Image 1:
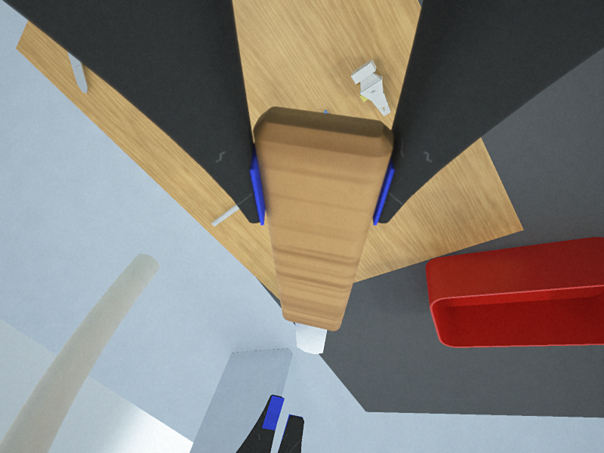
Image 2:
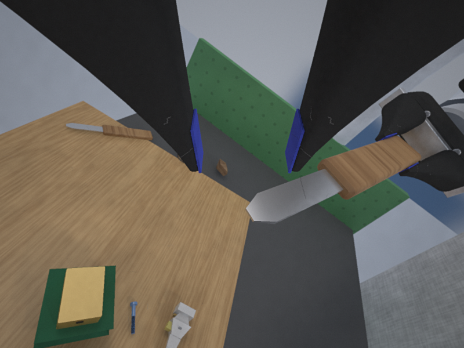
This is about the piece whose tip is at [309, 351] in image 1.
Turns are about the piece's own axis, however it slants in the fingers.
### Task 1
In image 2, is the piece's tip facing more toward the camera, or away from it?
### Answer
toward
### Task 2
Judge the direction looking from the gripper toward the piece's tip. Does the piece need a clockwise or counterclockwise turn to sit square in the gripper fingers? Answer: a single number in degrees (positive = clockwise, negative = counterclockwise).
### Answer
-13
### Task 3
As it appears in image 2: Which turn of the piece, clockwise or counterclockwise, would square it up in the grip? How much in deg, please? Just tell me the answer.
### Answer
clockwise, 13°
